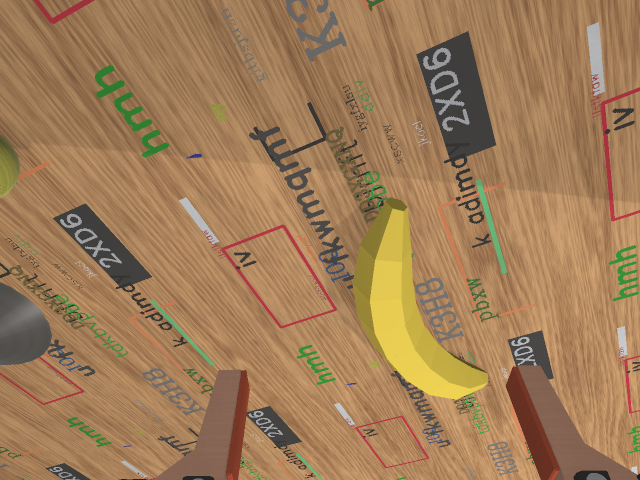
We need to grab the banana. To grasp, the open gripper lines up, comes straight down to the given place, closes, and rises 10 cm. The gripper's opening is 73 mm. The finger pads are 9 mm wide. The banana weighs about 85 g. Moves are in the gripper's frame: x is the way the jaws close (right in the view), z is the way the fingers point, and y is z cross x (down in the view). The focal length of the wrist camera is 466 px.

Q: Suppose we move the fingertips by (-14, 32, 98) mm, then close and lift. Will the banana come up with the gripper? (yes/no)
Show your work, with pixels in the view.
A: Open fingertips: (250, 250) and (399, 248)
Their height above the table: 17 mm
Way in: a finger hits the banana at (401, 263).
Answer: no

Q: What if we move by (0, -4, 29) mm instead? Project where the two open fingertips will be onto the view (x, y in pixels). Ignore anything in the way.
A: (257, 296) and (482, 293)

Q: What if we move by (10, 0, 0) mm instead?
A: (284, 379) and (545, 375)

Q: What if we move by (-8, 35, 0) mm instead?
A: (236, 446) and (460, 443)
